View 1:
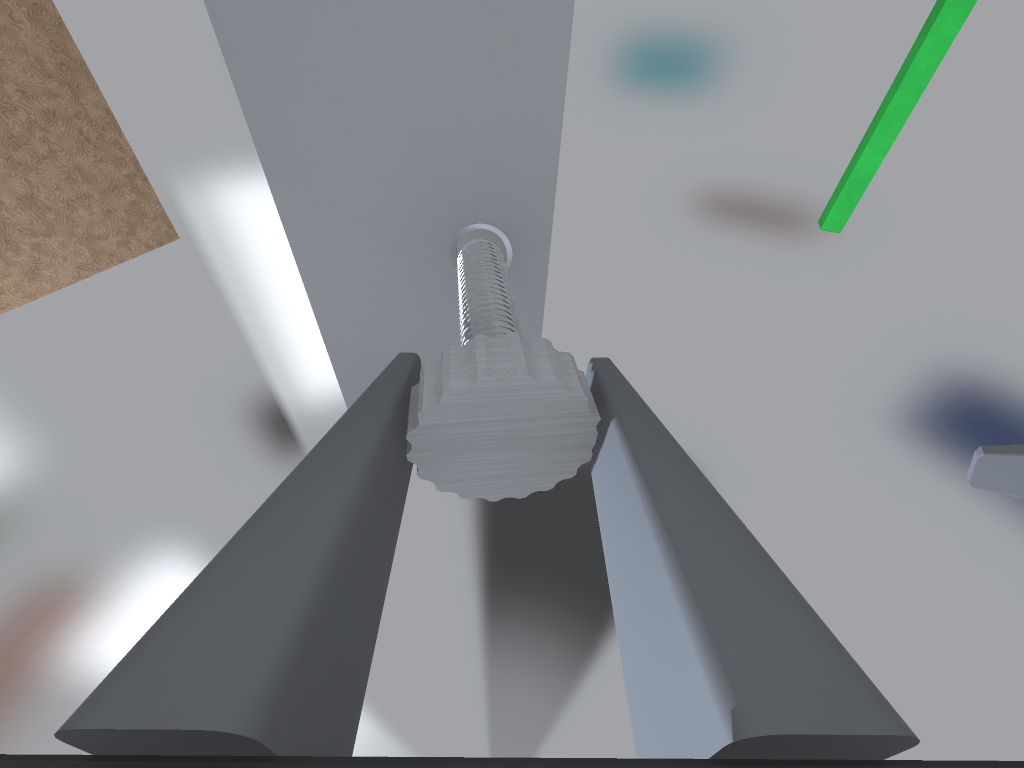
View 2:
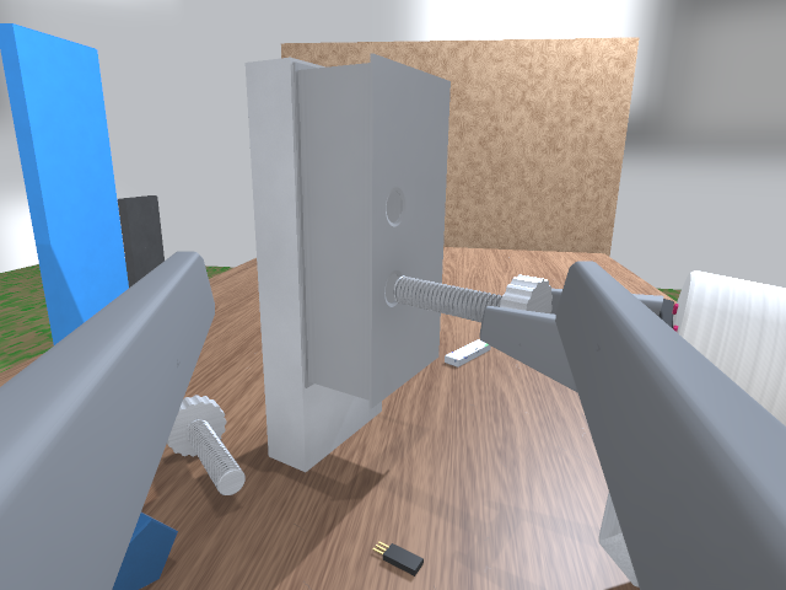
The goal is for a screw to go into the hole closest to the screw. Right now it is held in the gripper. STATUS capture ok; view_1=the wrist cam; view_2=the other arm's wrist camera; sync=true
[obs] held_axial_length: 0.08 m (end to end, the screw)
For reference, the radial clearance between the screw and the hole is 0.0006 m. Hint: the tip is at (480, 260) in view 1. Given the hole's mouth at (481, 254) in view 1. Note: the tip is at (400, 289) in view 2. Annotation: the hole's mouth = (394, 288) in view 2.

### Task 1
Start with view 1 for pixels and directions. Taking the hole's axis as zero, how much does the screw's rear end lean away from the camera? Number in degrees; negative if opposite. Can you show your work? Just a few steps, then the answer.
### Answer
Tip at (480, 260)
50 mm back along its center line: (493, 353)
If it were straight, that would be at (470, 355)
The difference has a component of 3.2 px towards the camera
At about 3.12 px/mm, that's 3.2 / 3.12 = 1.0 mm
Its rear end leans asin(1.0 / 50) = 1° that way, so its tip points away from the camera
Final answer: -1
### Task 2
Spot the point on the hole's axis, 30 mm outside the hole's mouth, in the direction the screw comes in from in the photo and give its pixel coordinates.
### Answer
(476, 301)
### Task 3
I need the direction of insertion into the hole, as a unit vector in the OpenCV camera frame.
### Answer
[-0.01, -0.69, 0.73]
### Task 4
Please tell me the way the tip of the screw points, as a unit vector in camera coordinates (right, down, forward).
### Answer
[-0.12, -0.68, 0.72]
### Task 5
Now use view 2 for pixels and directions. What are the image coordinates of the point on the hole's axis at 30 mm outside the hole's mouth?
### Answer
(442, 296)
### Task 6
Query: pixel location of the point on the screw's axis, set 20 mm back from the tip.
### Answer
(430, 295)
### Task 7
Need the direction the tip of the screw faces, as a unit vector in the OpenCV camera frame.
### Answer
[-0.80, -0.18, 0.57]
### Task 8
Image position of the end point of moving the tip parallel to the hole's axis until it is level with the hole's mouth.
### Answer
(394, 288)
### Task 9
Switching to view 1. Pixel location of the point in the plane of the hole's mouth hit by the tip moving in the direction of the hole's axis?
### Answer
(481, 254)
